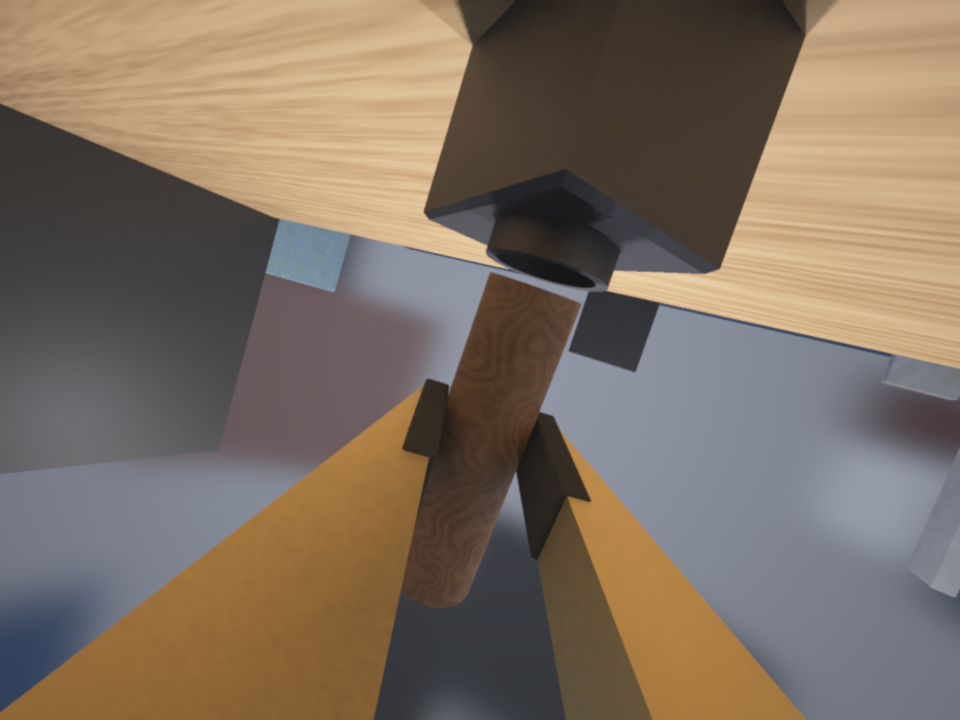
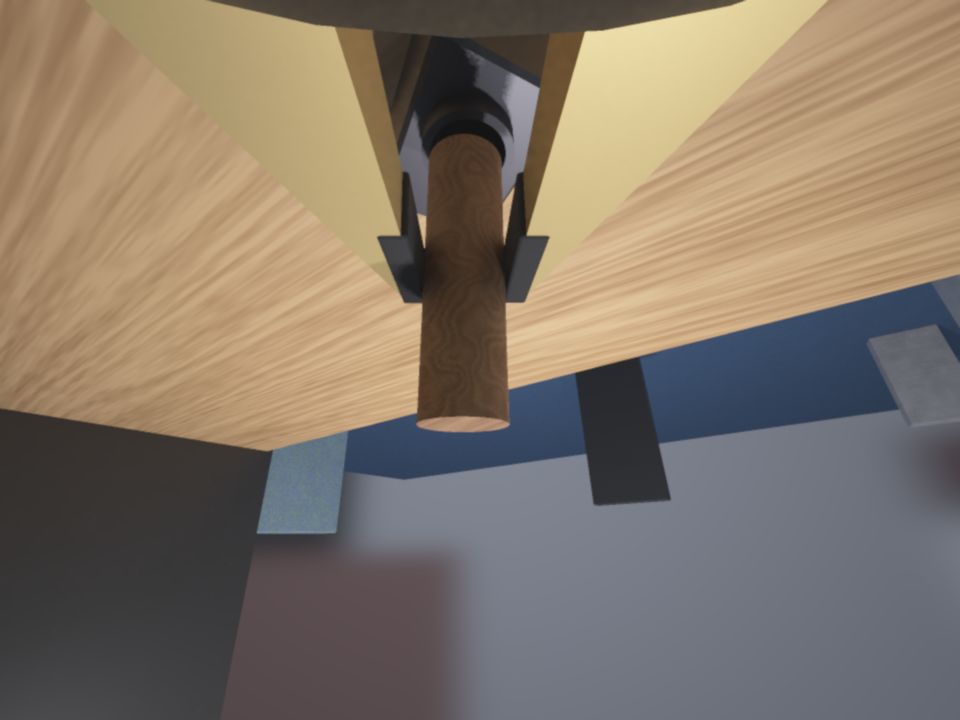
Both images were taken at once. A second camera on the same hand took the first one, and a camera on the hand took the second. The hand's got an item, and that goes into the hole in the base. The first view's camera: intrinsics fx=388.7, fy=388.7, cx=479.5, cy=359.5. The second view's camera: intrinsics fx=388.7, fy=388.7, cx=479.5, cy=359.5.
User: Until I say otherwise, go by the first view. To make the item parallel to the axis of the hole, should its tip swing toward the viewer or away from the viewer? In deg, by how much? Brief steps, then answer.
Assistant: If it were straight, the item would be seen about 83° from end-on
It's seen about 88° from end-on
Its back end leans 88 - 83 = 5° away from the viewer, so its tip points toward the viewer
=> Away, 5°
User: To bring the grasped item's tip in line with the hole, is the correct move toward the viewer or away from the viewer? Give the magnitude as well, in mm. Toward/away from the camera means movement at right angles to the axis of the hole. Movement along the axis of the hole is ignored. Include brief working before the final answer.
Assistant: The first view: tip at (535, 288), hole at (545, 271)
The second view: tip at (465, 165), hole at (468, 156)
Let g be the gap along the axis, d the offset away from the first view's camera, and s the offset to the right in the first view
s ≈ -1.1 mm
In the first view it looks 4.6 mm out along the axis: 0.98 g + 0.17 d = 4.6
In the second view it looks 2.8 mm out along the axis: 0.61 g + 0.78 d - 0.13 s = 2.8
Solving: g = 4.7 mm, d = -0.3 mm
=> Away, 0.3 mm
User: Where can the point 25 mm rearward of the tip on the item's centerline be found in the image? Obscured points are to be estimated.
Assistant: (502, 377)
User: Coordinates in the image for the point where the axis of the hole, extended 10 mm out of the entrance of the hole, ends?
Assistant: (532, 309)
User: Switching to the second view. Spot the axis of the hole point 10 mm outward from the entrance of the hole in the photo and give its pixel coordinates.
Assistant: (468, 176)
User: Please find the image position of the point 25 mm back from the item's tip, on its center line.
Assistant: (464, 226)
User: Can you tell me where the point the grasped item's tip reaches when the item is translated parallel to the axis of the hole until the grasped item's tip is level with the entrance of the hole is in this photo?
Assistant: (465, 156)
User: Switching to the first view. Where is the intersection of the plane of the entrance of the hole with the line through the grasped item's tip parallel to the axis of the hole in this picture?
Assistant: (541, 270)
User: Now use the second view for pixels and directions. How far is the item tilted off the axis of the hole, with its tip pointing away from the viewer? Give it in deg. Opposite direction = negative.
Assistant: -6
